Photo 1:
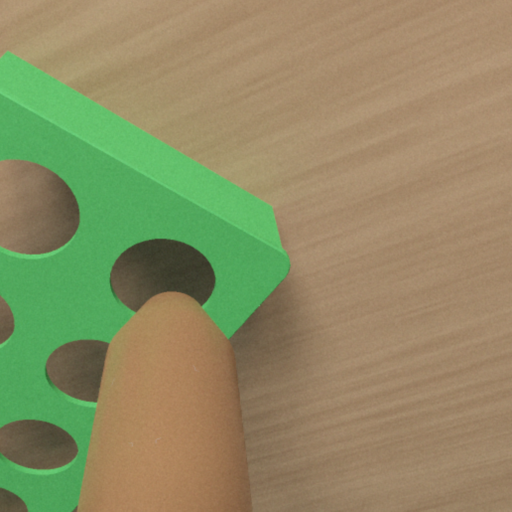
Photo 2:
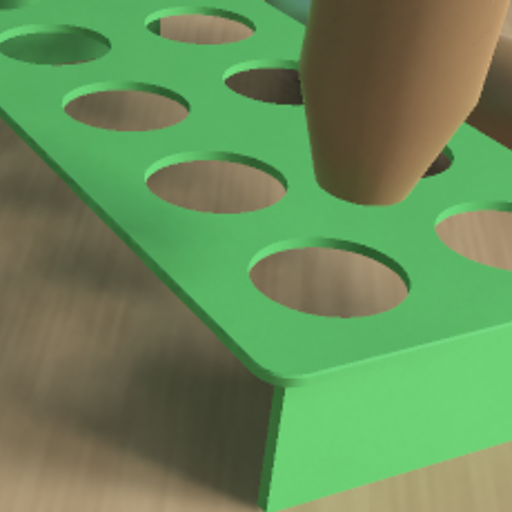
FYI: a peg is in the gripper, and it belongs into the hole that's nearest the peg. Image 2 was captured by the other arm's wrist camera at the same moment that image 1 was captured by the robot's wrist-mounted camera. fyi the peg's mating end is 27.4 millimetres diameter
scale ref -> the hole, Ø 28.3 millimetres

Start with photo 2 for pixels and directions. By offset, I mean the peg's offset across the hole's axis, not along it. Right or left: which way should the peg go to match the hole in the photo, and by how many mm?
Left, 2.6 mm
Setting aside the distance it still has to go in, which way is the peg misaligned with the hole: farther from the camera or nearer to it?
Nearer
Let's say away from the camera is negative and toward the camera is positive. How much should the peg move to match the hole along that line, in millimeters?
-4.2 mm
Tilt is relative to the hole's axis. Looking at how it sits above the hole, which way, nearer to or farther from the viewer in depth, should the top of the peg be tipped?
Away from the viewer
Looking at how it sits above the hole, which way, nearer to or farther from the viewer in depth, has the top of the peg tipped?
Toward the viewer
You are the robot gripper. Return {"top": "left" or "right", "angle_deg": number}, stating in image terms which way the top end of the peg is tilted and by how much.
{"top": "right", "angle_deg": 4}
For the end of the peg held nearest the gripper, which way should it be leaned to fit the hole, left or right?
left
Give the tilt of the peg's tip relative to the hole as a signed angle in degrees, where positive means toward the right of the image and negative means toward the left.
-4°
